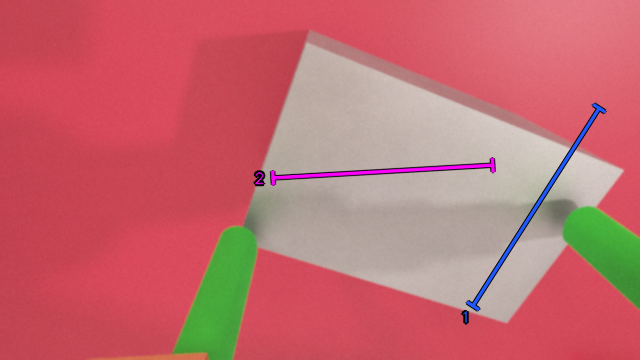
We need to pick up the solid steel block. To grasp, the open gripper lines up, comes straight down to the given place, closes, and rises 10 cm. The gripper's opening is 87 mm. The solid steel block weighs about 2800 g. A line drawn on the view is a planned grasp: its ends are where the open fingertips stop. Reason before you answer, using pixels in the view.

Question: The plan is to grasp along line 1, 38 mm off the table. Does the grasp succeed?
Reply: Open fingertips: (472, 305) and (599, 108)
Way in: clear.
The fingers overlap it by 24 mm from their tips.
They meet a corner or a slope.
That's too steep for friction to hold.
Answer: No.
